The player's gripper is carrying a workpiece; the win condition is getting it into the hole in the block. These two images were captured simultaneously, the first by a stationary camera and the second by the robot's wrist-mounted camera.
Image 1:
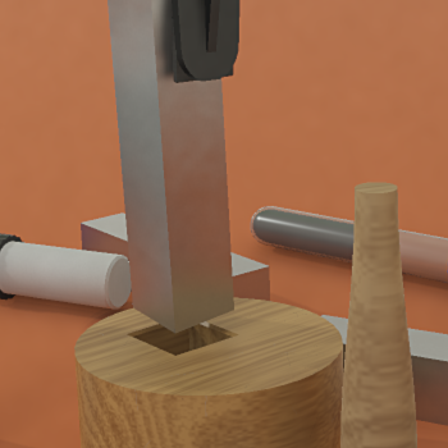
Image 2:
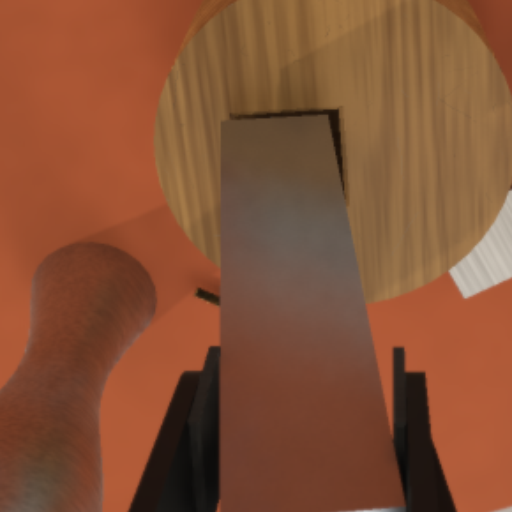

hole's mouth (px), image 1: (182, 334)
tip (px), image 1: (183, 308)
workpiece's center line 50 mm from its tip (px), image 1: (172, 159)
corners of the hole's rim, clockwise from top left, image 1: (130, 334), (188, 316), (234, 334), (176, 354)
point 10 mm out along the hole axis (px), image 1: (181, 304)
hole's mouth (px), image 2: (291, 161)
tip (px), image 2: (276, 163)
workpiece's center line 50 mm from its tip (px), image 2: (290, 307)
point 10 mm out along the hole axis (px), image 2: (289, 180)
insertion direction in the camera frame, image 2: [-0.04, -0.40, 0.91]
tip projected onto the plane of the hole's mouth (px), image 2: (278, 150)
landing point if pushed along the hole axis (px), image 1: (184, 330)
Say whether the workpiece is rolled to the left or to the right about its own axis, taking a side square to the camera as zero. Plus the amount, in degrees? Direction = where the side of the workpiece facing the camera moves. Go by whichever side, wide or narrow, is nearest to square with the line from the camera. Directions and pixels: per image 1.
right, 34°
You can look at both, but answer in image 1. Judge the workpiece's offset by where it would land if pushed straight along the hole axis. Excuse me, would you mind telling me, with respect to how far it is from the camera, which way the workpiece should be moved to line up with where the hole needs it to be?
Nearer the camera
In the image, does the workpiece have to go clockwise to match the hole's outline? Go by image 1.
No.
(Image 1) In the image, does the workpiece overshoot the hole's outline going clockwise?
Yes.
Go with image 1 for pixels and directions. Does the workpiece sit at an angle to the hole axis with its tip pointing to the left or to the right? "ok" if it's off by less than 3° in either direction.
ok
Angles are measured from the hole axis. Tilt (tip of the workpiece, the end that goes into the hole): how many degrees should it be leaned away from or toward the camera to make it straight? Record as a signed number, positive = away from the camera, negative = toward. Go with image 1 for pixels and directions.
-7°
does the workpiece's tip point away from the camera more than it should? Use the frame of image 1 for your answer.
yes
